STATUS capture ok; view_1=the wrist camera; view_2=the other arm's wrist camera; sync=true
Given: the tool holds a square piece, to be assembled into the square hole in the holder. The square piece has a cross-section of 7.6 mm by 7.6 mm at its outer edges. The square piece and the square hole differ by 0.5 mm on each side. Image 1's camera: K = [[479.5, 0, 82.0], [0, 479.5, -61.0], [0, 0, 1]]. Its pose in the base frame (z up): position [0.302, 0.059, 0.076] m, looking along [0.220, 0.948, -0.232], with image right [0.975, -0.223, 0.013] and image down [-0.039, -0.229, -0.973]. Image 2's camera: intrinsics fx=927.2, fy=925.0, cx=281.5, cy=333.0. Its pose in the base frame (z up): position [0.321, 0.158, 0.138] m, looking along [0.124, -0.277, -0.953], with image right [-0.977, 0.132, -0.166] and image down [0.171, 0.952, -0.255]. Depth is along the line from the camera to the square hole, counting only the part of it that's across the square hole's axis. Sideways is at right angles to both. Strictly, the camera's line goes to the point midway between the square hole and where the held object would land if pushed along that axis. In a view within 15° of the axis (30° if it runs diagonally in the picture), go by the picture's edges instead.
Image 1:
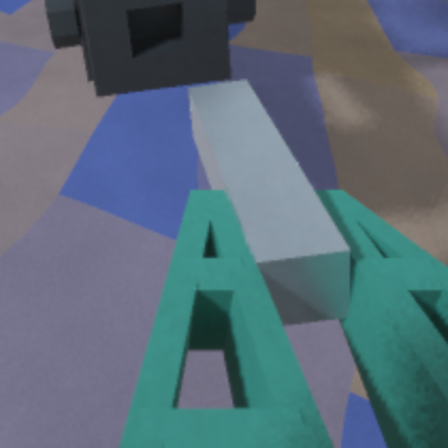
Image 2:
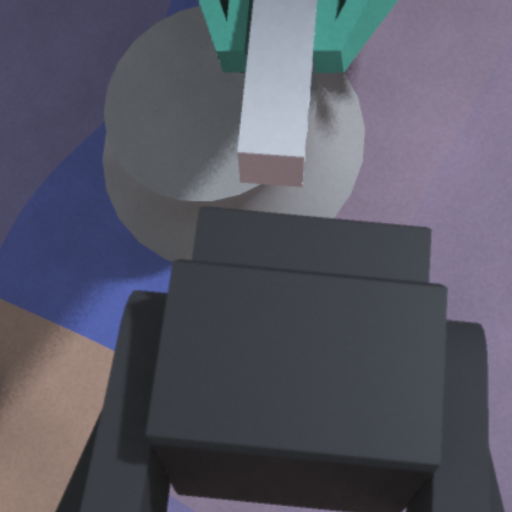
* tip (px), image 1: (219, 108)
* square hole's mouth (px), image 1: (156, 30)
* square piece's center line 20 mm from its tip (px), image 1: (283, 245)
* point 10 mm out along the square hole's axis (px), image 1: (168, 68)
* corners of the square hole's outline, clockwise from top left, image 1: (126, 10), (182, 2), (186, 50), (132, 58)
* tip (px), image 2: (270, 170)
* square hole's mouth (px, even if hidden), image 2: (310, 263)
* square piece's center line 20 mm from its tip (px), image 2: (284, 24)
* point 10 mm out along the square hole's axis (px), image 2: (318, 181)
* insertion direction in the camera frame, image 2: [-0.10, 0.93, -0.35]
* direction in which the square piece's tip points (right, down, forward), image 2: [-0.08, 0.95, -0.30]
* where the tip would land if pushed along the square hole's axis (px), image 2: (258, 275)
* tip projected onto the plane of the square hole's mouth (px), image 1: (195, 51)
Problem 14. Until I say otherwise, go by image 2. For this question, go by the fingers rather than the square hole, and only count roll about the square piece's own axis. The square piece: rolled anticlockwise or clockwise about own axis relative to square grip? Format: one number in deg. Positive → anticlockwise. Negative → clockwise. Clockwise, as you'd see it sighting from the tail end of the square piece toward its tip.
9
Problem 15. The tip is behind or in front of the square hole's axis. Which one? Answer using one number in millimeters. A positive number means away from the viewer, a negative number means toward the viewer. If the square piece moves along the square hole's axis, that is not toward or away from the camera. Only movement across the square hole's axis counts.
4.8
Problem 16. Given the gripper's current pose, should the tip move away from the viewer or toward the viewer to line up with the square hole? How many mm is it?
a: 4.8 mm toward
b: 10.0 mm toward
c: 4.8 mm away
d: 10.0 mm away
a
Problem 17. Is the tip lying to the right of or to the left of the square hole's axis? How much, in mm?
left, 5.5 mm
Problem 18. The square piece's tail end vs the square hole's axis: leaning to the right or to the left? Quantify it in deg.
left, 1°
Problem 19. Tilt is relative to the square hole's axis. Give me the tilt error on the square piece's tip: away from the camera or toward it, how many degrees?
Away from the camera, 3°
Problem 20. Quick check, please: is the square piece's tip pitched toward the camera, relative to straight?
No
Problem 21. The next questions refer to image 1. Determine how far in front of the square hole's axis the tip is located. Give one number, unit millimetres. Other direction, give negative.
-5.7
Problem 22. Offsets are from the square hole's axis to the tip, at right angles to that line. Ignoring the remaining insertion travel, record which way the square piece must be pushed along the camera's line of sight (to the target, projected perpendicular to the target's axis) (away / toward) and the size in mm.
Toward, 5.7 mm
